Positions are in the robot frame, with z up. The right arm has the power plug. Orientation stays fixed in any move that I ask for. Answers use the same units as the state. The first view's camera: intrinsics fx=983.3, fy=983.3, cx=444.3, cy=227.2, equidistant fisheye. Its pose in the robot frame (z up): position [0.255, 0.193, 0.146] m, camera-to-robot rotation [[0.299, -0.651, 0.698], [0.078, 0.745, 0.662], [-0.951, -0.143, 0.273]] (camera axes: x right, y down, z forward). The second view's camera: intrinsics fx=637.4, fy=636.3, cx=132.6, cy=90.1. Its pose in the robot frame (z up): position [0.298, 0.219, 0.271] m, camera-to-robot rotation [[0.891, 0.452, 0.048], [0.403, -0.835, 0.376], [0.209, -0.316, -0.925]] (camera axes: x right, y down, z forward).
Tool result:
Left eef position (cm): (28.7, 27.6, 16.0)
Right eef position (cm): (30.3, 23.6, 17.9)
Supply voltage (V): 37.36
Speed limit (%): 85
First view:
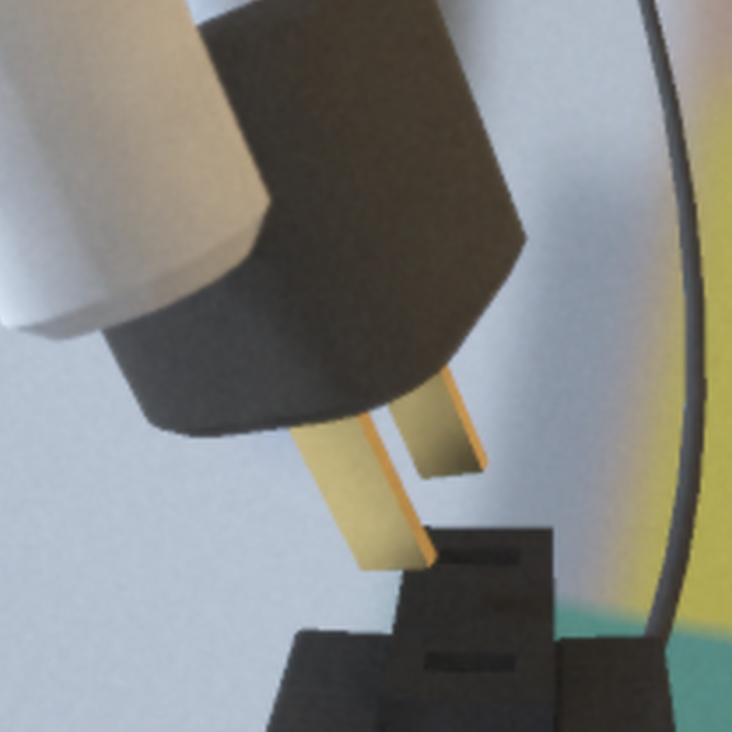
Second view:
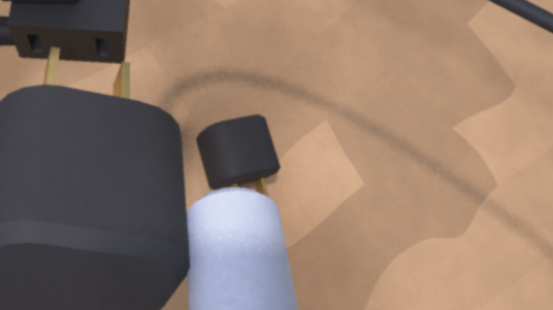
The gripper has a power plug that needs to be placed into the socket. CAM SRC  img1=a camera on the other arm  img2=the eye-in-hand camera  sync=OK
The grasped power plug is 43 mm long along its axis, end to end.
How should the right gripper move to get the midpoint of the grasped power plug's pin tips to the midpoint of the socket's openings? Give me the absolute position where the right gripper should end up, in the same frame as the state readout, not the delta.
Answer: (29.8, 24.0, 17.4)
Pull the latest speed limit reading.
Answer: 85%
